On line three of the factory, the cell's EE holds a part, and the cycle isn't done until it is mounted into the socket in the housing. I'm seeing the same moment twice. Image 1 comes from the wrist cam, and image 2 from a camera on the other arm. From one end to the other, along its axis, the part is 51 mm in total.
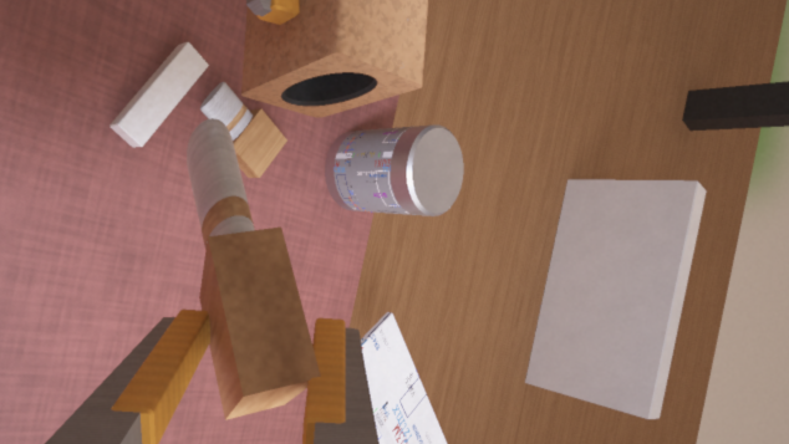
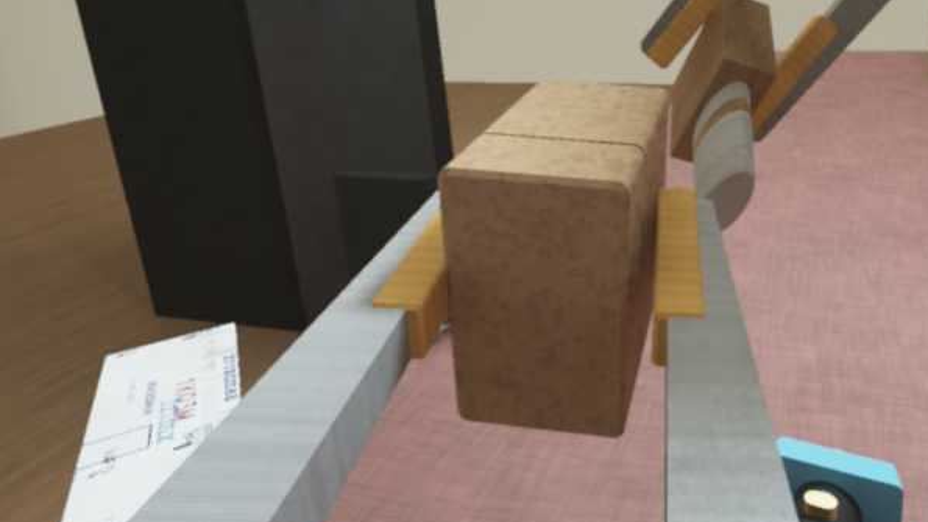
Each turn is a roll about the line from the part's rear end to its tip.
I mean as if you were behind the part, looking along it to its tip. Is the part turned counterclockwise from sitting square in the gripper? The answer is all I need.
no
